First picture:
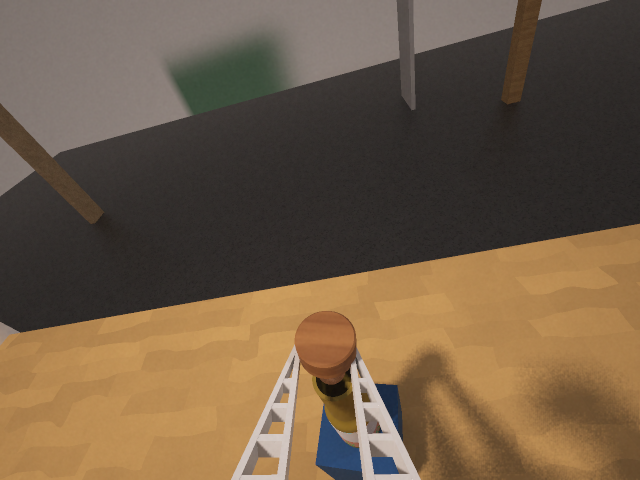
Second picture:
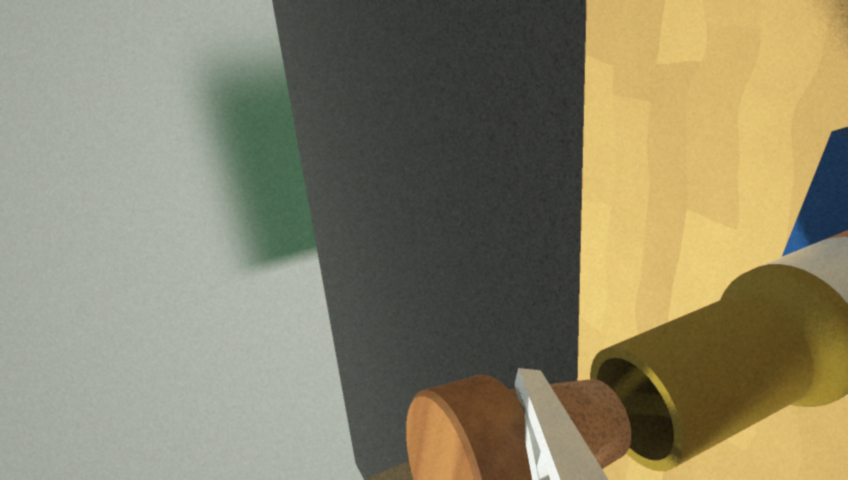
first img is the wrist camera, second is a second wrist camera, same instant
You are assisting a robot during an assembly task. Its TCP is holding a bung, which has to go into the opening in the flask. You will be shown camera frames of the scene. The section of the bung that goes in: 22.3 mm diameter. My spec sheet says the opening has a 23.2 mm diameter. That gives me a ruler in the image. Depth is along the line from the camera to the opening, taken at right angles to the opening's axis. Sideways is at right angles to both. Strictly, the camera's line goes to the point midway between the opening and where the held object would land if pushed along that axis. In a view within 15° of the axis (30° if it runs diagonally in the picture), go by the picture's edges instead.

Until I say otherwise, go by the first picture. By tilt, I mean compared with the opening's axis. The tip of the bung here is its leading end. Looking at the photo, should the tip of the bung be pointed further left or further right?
It should be pointed further right.
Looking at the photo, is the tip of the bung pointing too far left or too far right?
It's pointing too far left.
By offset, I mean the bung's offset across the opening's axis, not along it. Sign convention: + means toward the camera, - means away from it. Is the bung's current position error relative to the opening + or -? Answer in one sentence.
The error is -.
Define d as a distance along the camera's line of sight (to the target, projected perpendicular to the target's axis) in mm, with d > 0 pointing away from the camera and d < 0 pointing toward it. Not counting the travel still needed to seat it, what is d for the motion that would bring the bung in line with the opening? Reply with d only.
-1.0
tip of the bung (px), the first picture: (331, 369)
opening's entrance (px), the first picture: (334, 376)
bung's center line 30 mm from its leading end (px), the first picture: (326, 345)
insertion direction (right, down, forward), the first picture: [0.23, 0.70, 0.68]
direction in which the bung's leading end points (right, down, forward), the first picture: [0.10, 0.72, 0.69]
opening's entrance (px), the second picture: (632, 408)
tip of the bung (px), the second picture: (601, 418)
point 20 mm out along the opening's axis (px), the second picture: (559, 443)
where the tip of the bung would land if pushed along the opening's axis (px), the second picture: (628, 405)
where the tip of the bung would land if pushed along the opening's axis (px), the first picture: (334, 374)
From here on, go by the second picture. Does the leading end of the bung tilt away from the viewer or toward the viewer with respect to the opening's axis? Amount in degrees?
away, 6°
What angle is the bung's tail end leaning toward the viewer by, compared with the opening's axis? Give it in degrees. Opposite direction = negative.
6
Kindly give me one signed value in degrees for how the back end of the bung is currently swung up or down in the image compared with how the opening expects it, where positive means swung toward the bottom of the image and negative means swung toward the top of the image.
-5°
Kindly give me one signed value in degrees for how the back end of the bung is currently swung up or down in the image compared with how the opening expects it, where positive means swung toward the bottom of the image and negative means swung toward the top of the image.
-5°
